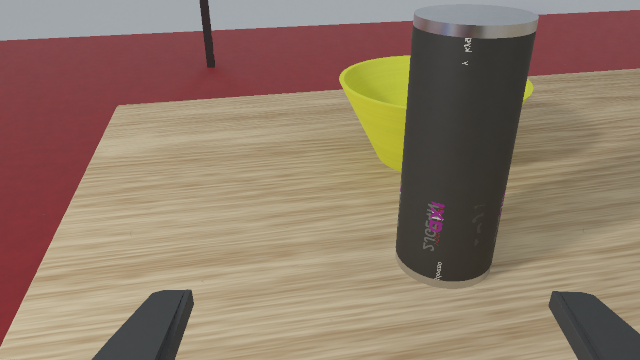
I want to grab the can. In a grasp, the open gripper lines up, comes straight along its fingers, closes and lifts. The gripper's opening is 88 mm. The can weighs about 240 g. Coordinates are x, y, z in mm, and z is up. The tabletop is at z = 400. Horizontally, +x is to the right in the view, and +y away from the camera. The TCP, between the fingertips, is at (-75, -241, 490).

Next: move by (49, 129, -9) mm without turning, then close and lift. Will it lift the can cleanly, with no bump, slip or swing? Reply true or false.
true
